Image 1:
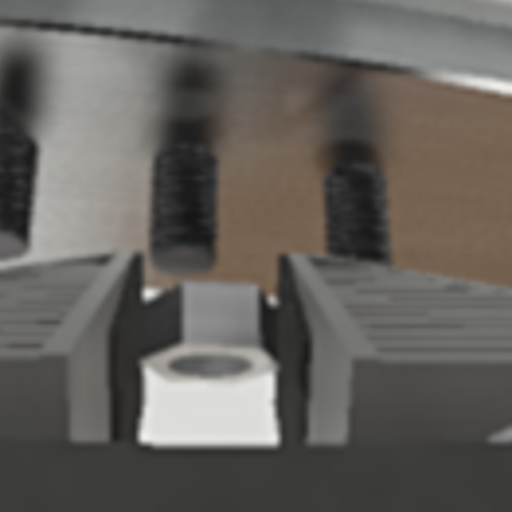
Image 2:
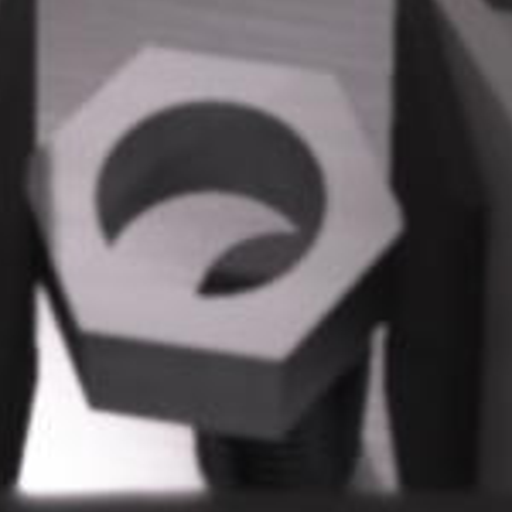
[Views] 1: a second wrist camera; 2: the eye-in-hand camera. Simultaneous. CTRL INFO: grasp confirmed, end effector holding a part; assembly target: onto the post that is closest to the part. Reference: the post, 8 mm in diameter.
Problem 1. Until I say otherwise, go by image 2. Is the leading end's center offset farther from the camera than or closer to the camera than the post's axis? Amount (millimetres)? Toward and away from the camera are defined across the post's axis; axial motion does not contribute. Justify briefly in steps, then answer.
Image 2: leading end at (211, 286), post at (285, 306)
Image 1: leading end at (210, 304), post at (182, 263)
Let g be the gap along the axis, d the offset away from image 2's camera, and s the offset to the right in image 2
s ≈ -3.1 mm
In image 2 it looks 0.6 mm out along the axis: 0.5 g + 0.87 d + 0.02 s = 0.6
In image 1 it looks 4.2 mm out along the axis: 0.92 g + 0.39 d = 4.2
Solving: g = 5.6 mm, d = -2.5 mm
=> Closer, 2.5 mm
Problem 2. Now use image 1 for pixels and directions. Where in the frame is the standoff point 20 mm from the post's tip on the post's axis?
(178, 443)
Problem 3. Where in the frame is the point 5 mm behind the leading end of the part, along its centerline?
(210, 349)
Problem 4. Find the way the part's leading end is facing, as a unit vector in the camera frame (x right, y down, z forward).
[0.00, -0.92, 0.38]
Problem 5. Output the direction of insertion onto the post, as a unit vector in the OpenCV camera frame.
[0.01, -0.93, 0.38]
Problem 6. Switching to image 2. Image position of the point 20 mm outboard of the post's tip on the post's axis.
(301, 26)
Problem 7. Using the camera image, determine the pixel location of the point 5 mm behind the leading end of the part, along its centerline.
(211, 221)
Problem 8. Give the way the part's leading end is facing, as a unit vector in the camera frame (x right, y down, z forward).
[-0.01, 0.58, 0.81]
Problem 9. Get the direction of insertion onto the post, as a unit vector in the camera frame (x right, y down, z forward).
[-0.02, 0.59, 0.81]
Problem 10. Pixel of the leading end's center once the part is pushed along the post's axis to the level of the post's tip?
(210, 355)
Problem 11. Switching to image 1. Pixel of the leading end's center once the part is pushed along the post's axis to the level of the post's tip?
(211, 255)
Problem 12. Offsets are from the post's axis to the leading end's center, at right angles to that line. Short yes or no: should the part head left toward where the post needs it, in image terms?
Yes
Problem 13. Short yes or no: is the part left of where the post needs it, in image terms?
No
